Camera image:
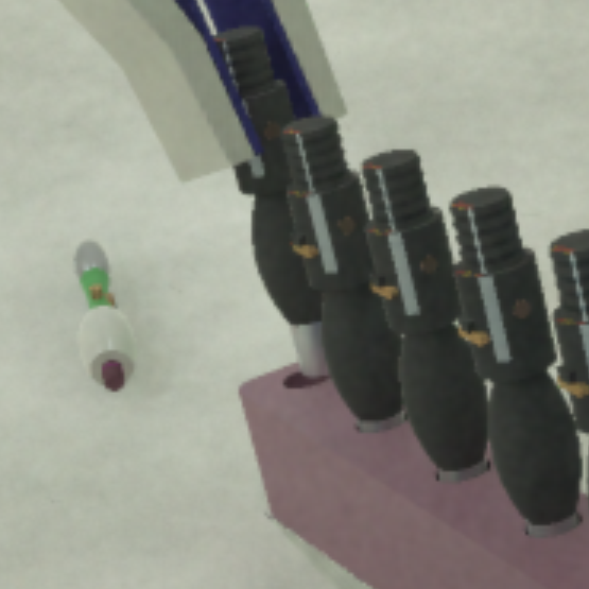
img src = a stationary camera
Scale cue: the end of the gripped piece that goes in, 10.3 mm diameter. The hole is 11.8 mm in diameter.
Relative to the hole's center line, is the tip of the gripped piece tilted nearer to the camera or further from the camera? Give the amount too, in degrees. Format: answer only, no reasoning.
2 degrees nearer

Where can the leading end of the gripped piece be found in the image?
(324, 368)

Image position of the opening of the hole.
(308, 377)

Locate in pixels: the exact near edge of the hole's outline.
(310, 385)

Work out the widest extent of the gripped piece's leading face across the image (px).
43

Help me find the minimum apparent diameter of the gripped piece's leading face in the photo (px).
13

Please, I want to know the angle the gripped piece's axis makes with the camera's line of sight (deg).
72

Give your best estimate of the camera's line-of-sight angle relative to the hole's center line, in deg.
69

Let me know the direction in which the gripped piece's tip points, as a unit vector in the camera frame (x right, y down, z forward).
[0.18, 0.92, 0.36]

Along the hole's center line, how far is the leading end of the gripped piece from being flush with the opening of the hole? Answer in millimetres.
3.1 mm

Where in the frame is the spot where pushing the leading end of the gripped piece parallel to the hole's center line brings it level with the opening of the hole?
(327, 380)

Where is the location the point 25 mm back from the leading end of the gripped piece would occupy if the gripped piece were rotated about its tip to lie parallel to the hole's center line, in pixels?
(299, 268)
